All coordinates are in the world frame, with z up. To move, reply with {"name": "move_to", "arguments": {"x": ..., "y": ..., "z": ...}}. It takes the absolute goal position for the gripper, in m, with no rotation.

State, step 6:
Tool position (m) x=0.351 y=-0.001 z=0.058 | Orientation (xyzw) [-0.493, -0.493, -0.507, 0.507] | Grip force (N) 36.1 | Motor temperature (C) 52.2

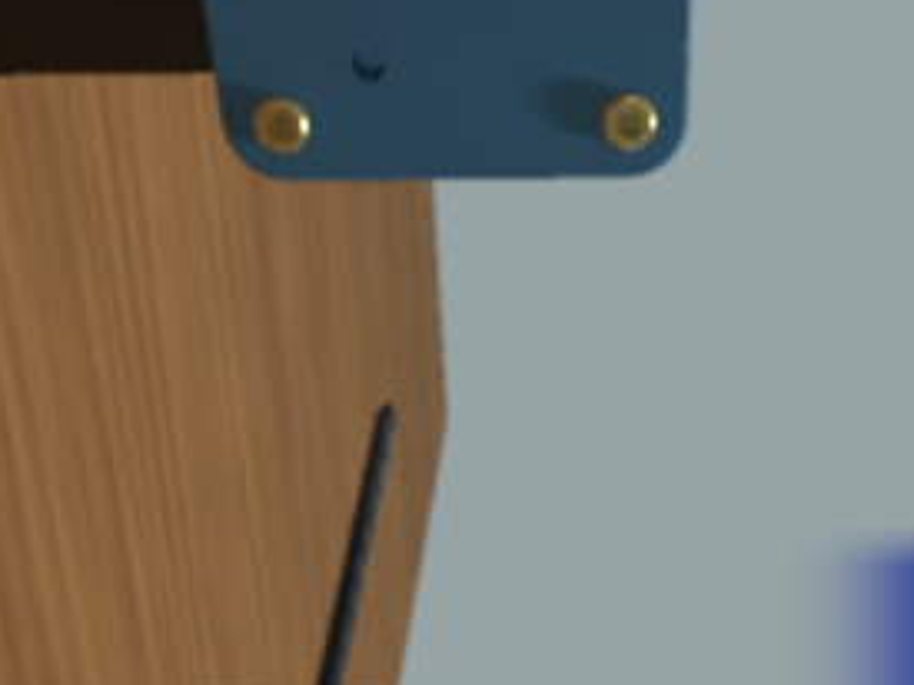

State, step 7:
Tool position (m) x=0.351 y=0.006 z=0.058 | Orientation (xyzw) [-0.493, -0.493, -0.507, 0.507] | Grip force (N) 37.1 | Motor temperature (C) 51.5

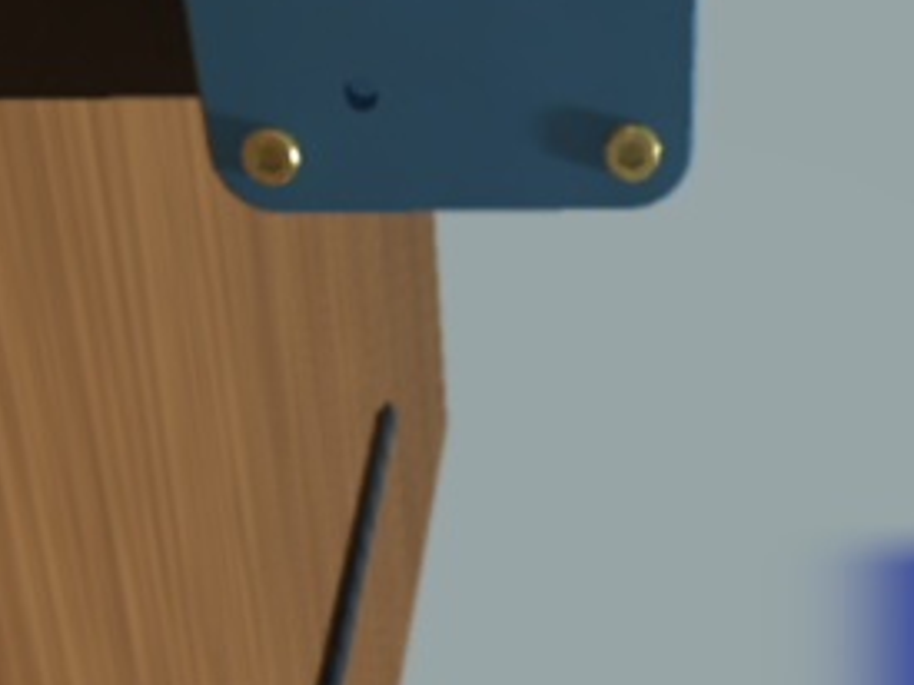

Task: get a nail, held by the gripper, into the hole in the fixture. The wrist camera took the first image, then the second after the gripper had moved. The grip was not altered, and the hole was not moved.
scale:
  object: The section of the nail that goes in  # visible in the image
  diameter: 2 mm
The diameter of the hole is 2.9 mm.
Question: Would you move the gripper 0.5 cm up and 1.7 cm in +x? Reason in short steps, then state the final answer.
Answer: Now at x=0.351 y=0.006 z=0.058
Move by x=0.017 y=0.000 z=0.005
x: 0.351 + 0.017 = 0.368
y: 0.006 + 0.000 = 0.006
z: 0.058 + 0.005 = 0.063
=> {"name": "move_to", "arguments": {"x": 0.368, "y": 0.006, "z": 0.063}}
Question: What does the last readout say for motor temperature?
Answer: 51.5 C
